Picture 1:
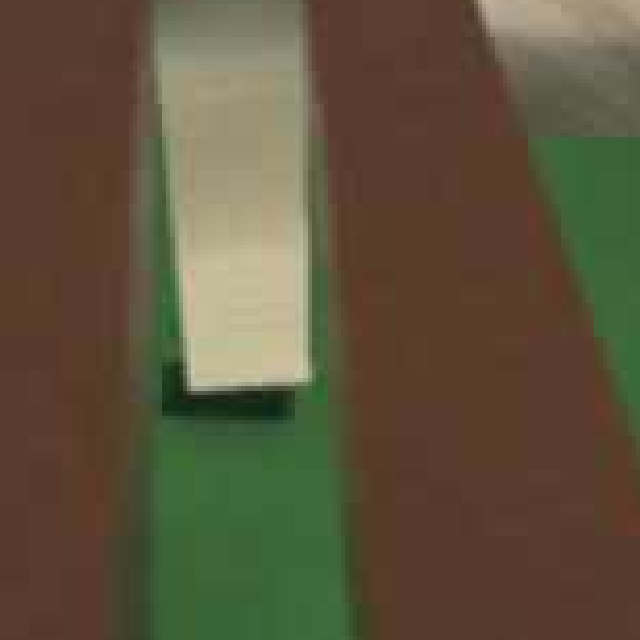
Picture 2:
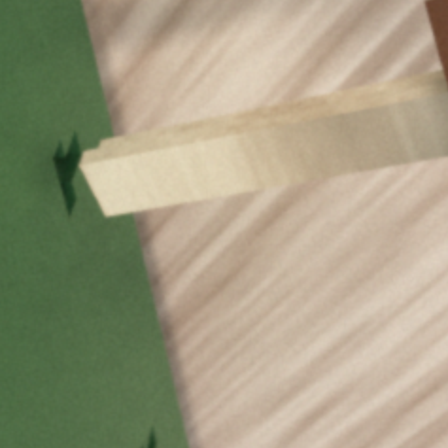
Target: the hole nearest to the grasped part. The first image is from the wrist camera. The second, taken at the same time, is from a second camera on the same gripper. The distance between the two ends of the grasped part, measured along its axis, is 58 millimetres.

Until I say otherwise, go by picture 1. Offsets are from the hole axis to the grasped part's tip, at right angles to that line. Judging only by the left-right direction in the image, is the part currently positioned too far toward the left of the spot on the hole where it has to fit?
No
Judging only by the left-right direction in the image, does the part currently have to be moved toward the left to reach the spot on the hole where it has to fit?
Yes
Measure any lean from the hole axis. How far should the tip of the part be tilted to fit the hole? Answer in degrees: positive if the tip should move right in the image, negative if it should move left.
-10.8°
